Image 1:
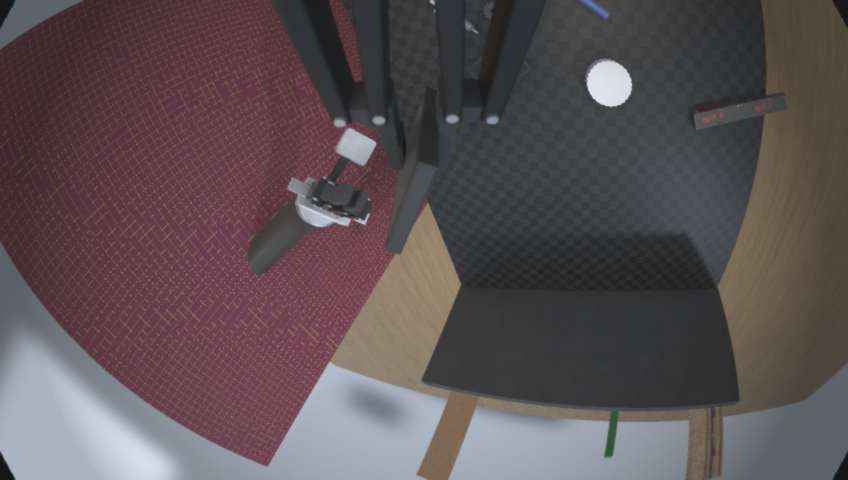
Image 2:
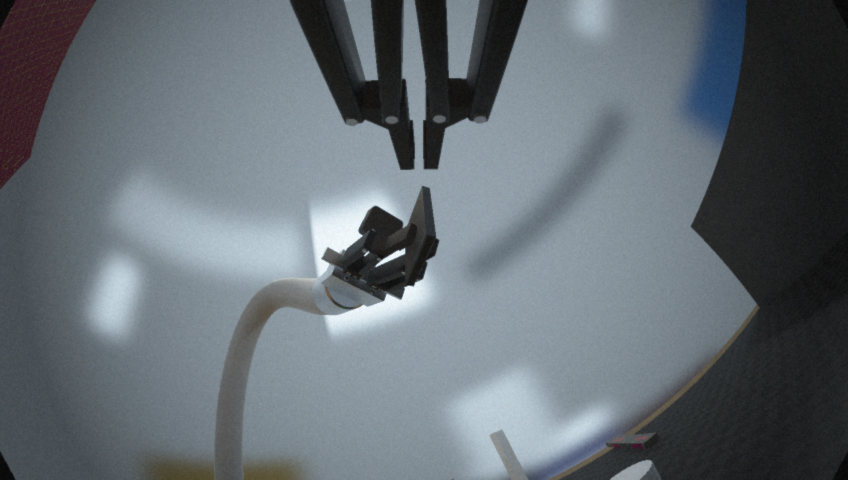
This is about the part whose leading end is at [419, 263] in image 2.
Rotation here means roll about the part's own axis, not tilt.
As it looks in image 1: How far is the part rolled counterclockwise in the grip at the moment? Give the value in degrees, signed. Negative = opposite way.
-19

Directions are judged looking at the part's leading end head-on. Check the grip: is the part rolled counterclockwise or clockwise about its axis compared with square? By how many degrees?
Counterclockwise, 19°

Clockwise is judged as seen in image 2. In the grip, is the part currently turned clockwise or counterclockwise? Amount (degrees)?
Counterclockwise, 19°

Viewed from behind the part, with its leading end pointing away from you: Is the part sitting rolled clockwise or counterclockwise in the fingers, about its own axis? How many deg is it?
Clockwise, 19°
